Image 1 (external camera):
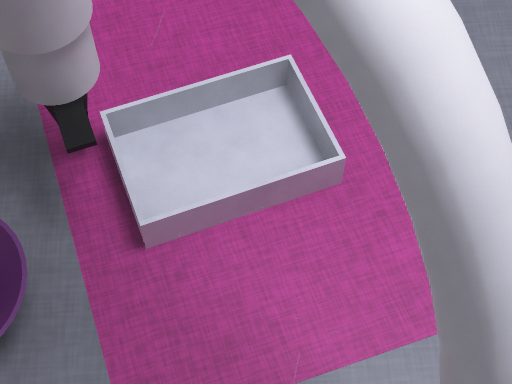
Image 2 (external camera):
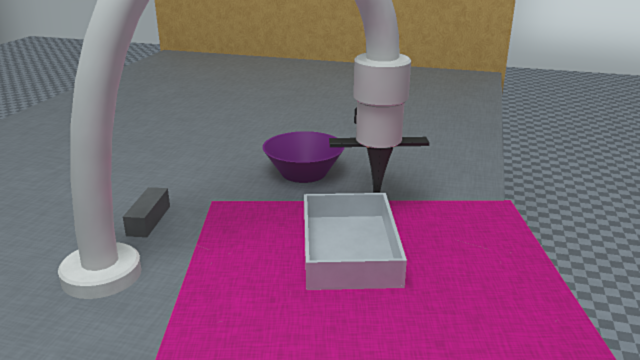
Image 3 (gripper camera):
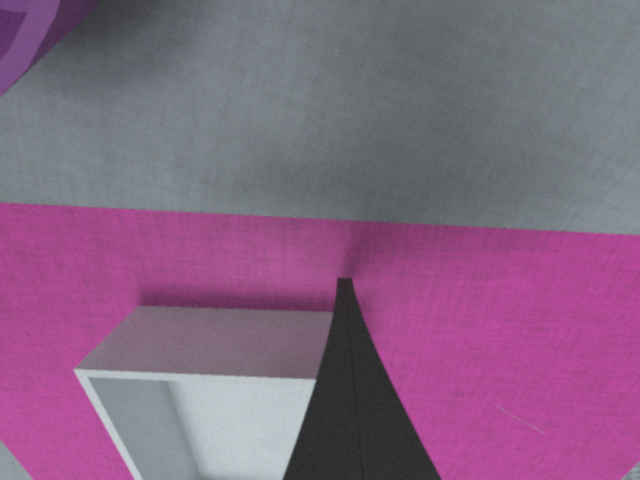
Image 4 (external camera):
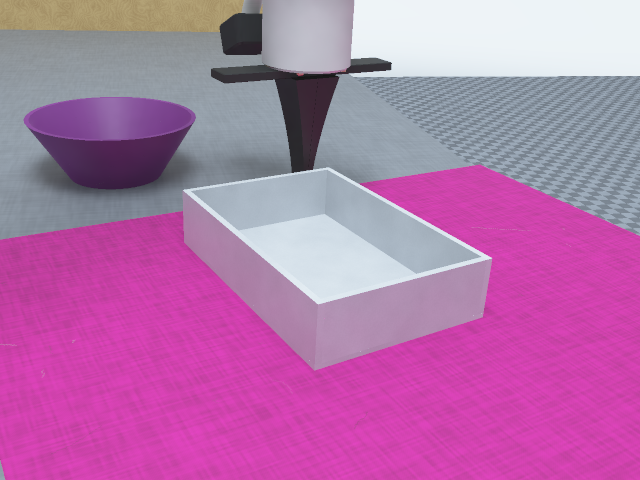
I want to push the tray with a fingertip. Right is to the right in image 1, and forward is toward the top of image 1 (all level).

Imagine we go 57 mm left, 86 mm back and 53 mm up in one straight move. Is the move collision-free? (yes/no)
yes
